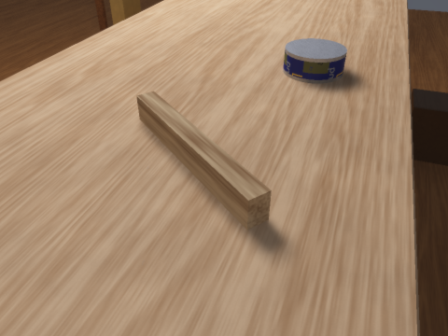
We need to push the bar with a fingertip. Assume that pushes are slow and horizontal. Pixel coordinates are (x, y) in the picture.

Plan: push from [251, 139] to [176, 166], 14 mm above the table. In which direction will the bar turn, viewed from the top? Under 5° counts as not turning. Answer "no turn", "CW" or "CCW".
CW
